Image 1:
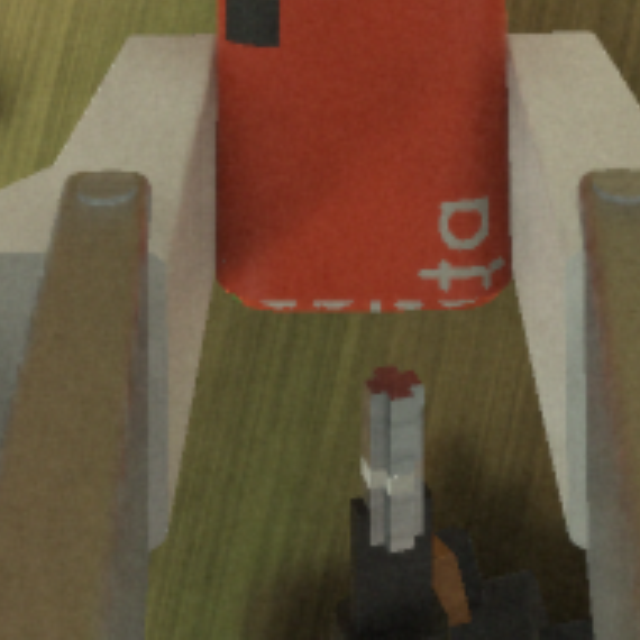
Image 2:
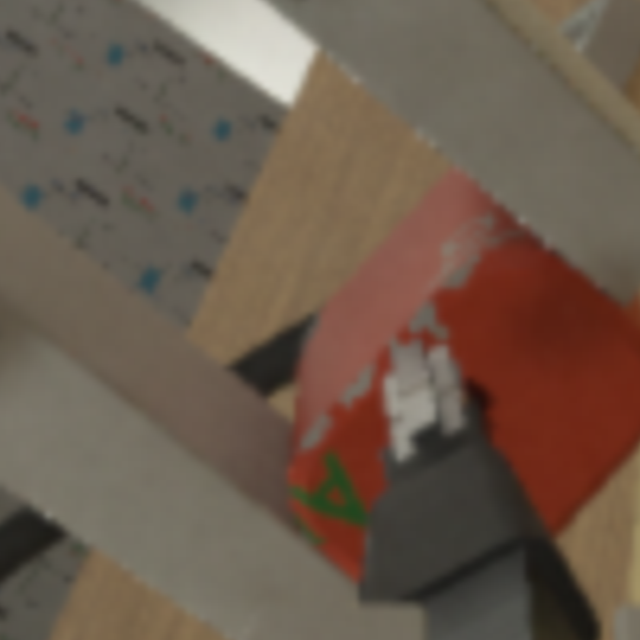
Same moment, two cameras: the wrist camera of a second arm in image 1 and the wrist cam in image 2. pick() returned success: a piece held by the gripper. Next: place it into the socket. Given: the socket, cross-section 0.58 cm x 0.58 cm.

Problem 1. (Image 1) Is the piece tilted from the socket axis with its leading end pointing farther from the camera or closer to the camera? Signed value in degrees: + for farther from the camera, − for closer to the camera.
-6
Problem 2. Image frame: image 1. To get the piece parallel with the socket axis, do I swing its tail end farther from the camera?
No
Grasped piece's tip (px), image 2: x=421, y=373
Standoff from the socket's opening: 6 mm
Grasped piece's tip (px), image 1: x=392, y=382
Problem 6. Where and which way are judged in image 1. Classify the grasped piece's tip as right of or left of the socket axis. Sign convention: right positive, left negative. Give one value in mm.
2
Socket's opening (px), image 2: x=459, y=416
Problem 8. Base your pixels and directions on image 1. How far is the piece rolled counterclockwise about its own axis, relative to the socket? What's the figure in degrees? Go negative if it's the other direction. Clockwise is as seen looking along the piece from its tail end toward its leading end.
-20
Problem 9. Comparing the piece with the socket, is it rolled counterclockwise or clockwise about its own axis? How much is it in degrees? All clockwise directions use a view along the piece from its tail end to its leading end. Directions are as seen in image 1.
Clockwise, 20°
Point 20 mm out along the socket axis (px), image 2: x=468, y=520
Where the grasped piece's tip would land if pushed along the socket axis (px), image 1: x=392, y=309
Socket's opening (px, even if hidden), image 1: x=369, y=282
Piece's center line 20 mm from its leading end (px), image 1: x=391, y=600
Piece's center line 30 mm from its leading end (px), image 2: x=463, y=576
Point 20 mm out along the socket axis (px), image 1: x=371, y=504
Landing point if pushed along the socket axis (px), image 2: x=420, y=344
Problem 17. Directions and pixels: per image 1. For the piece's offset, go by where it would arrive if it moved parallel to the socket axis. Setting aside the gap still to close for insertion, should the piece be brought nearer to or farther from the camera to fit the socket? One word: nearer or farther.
farther
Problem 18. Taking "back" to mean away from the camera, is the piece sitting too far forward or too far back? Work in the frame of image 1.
too far forward
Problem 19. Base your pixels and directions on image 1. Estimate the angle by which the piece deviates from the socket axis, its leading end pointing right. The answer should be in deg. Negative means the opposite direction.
1
